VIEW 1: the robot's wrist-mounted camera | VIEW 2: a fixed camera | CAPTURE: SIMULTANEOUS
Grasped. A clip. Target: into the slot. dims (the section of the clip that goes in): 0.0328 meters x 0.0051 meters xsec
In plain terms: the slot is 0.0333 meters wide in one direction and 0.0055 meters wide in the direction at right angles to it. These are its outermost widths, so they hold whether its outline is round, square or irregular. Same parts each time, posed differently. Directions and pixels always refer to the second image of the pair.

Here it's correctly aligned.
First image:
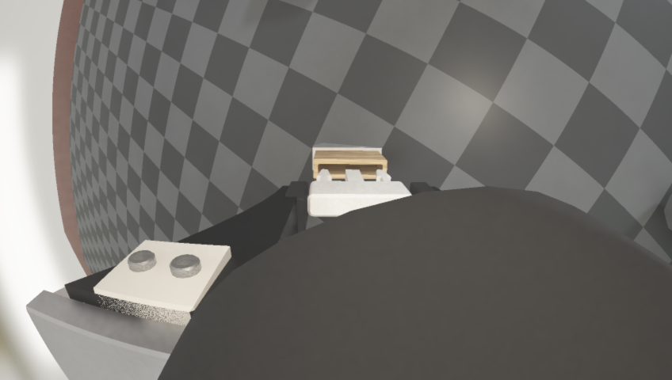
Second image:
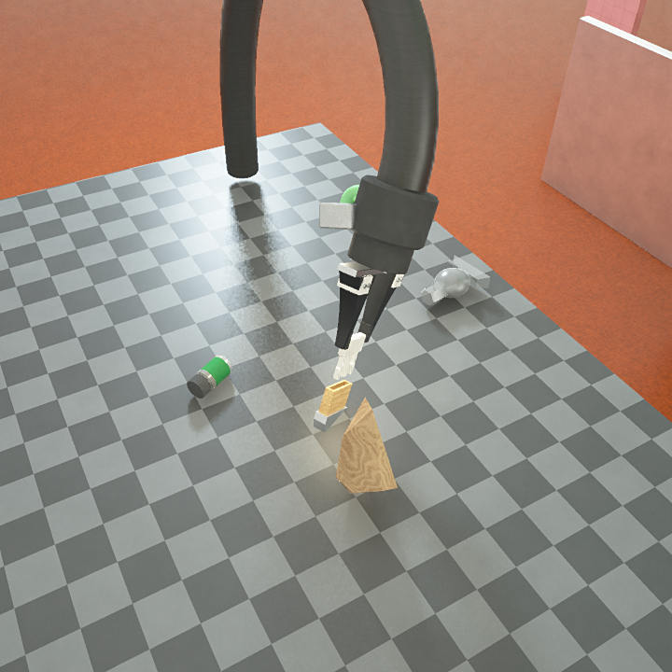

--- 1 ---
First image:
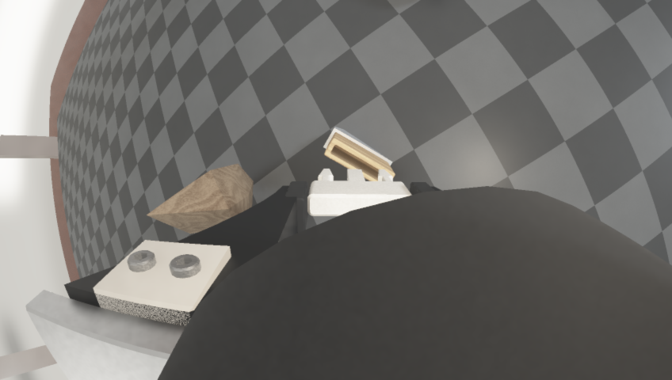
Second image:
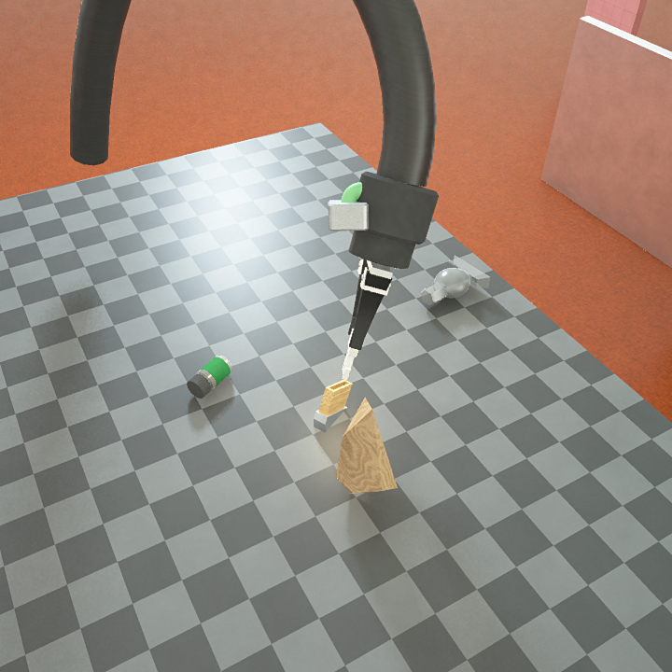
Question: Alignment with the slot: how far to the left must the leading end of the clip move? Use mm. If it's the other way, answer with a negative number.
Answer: 1.7

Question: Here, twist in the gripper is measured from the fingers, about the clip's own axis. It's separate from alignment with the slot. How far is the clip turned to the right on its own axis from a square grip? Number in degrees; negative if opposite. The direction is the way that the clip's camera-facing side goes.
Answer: 0.0

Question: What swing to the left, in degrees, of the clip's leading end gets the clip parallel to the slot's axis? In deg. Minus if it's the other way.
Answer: 0.5

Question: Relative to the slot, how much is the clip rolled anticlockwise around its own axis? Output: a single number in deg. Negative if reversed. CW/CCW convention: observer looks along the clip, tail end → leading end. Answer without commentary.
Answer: 29.2

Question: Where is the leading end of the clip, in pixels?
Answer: x=344, y=374

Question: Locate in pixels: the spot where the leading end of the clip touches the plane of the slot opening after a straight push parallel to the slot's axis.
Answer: x=340, y=387

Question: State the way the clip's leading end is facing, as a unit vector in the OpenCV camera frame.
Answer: [-0.27, 0.92, 0.28]

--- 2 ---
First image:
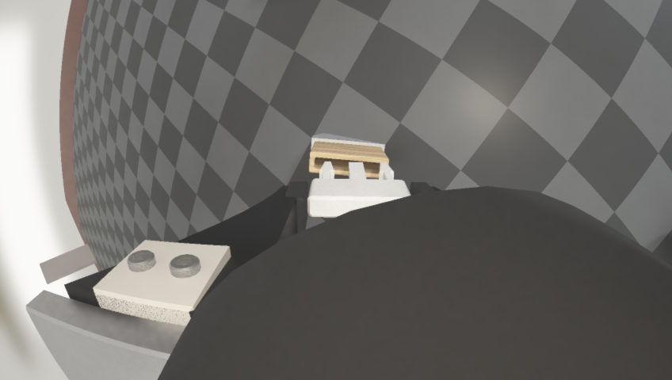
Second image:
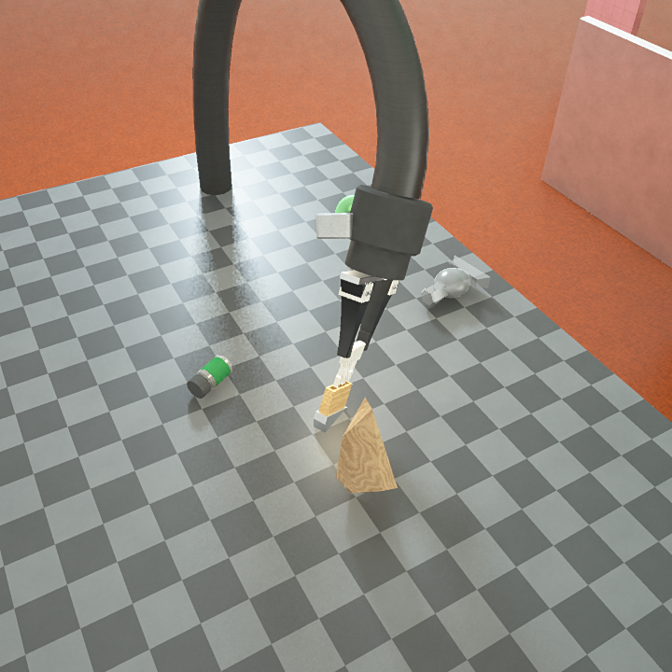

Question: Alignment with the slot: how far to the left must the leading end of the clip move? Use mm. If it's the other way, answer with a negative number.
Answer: 1.2

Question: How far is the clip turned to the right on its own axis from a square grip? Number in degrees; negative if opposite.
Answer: 0.2

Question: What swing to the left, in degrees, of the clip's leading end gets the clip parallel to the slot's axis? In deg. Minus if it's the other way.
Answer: -2.9

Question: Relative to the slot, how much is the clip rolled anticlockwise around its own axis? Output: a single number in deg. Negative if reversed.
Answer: 4.3

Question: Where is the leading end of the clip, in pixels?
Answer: x=341, y=383

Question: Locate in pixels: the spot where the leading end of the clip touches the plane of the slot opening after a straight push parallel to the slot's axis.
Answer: x=340, y=384

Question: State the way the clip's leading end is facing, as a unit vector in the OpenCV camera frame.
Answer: [-0.32, 0.89, 0.33]

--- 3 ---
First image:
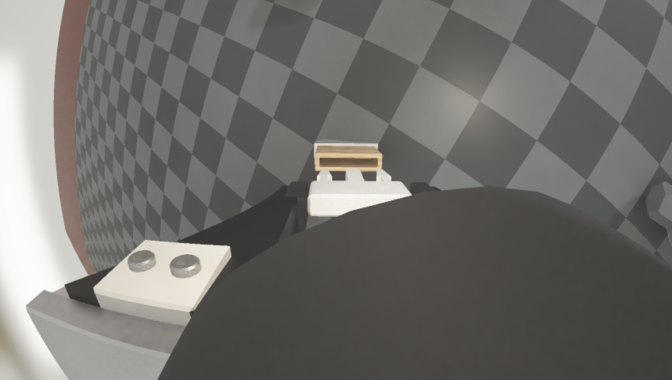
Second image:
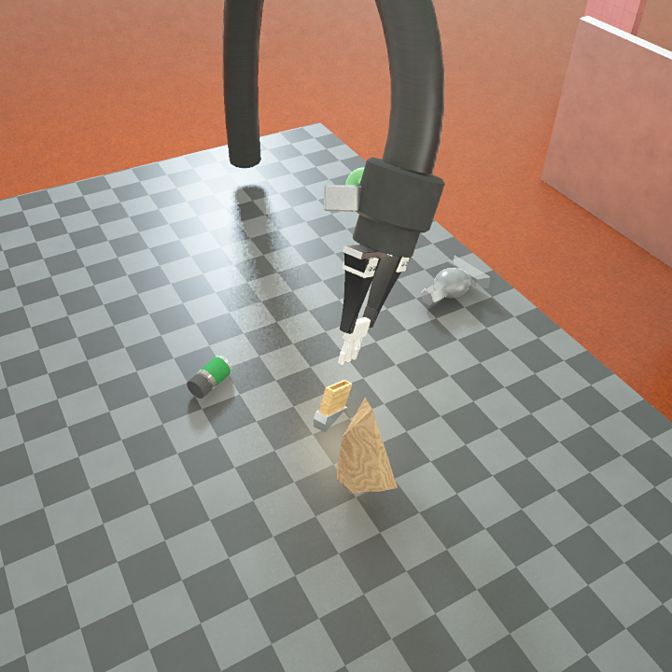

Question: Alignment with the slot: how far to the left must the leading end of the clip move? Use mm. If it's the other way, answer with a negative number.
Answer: 0.0

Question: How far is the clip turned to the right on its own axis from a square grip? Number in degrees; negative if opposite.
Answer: 0.0

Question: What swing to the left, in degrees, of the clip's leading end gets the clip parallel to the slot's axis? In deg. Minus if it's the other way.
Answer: 0.0

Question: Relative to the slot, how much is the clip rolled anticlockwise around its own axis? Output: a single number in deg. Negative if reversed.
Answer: 0.0

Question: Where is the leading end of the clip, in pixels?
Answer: x=347, y=361

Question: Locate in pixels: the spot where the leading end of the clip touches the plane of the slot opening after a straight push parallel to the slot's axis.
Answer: x=339, y=385

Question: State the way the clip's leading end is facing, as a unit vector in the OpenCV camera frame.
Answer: [-0.28, 0.91, 0.31]
